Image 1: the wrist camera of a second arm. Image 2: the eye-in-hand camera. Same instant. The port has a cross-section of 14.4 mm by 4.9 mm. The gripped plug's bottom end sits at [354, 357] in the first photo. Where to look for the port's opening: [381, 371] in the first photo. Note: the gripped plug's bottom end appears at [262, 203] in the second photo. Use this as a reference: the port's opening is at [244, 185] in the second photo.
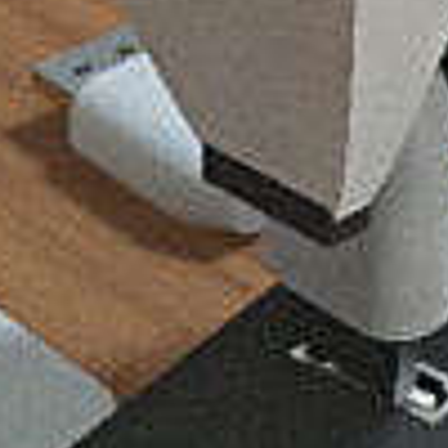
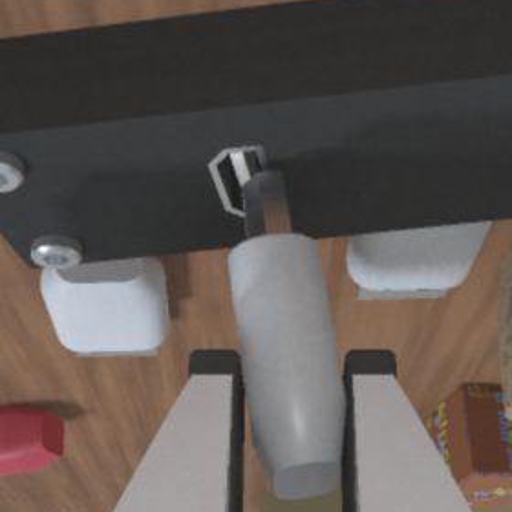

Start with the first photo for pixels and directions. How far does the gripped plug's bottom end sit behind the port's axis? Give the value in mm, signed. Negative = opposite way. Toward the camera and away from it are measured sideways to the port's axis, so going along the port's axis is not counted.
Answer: -1
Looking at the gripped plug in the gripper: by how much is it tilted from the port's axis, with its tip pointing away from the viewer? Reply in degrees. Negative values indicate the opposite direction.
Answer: 5.6
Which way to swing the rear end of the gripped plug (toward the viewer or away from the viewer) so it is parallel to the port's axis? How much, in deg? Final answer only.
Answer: Away, 5.6°
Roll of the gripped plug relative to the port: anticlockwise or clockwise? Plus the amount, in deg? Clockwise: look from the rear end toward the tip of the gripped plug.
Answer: Clockwise, 7.2°
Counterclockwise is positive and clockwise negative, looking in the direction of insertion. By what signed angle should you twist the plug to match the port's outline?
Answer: +7.2°
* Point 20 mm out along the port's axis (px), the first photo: [397, 184]
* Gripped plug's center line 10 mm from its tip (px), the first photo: [357, 273]
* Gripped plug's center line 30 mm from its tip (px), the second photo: [301, 451]
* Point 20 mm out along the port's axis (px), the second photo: [250, 347]
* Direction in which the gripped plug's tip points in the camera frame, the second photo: [-0.15, -0.89, 0.44]
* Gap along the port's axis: 2 mm
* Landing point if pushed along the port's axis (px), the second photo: [262, 191]
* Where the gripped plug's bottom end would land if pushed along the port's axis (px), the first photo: [353, 372]
